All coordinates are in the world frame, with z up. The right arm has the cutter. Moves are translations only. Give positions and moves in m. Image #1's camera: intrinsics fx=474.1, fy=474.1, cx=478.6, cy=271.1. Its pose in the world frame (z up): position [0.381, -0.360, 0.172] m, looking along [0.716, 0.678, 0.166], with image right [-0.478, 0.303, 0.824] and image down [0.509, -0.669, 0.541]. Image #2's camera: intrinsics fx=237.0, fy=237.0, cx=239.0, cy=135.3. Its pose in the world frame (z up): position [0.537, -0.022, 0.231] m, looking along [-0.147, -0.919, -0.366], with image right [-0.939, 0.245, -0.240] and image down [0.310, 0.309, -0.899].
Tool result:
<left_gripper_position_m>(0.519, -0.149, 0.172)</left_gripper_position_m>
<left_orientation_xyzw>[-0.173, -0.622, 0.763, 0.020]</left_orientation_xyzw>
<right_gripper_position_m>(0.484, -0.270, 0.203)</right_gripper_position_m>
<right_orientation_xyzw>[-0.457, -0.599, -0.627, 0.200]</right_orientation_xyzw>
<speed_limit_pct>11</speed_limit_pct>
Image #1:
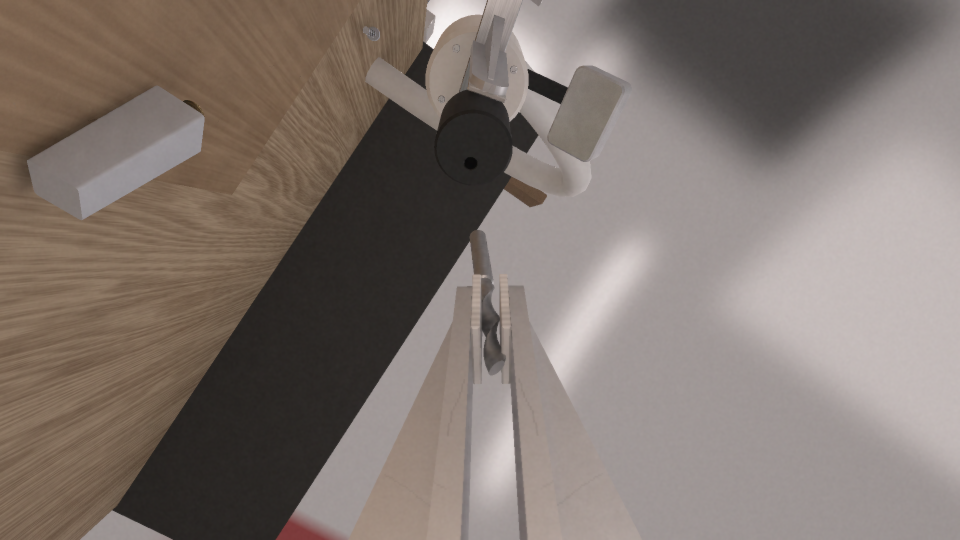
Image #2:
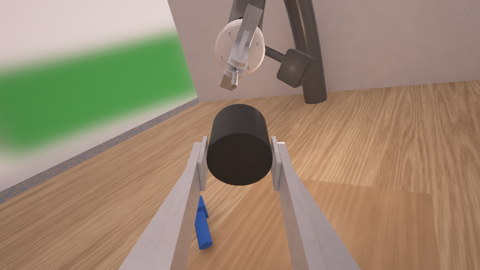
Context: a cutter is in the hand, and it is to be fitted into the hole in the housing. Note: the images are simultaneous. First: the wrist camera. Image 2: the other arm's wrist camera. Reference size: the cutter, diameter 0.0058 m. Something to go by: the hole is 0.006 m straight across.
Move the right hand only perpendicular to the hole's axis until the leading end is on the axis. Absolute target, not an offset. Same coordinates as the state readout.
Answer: (0.486, -0.271, 0.199)
